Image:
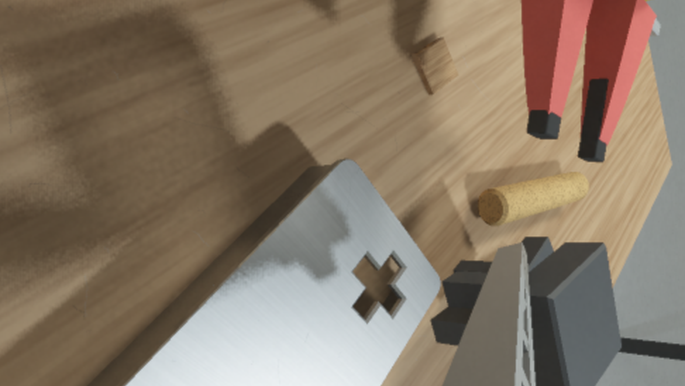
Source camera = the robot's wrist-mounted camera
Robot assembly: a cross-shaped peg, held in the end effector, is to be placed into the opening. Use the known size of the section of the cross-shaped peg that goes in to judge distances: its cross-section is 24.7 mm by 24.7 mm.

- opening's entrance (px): (380, 286)
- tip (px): (458, 311)
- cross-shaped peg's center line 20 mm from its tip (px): (510, 317)
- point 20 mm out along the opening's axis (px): (421, 289)
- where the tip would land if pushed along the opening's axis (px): (374, 302)
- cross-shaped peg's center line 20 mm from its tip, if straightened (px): (511, 317)

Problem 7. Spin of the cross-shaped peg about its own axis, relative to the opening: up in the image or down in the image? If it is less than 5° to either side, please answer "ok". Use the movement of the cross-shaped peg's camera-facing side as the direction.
up

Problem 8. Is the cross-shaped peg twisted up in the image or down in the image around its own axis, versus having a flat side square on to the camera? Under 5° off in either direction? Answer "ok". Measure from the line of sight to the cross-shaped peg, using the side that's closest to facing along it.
down

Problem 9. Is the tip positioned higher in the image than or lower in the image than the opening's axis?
lower

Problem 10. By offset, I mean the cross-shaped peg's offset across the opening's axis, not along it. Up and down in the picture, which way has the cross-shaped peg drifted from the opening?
Down

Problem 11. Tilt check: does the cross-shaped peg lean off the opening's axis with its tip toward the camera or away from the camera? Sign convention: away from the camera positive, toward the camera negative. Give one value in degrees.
1

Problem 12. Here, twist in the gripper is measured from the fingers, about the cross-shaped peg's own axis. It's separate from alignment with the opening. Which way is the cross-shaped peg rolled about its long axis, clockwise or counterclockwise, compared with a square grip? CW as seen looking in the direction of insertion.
clockwise
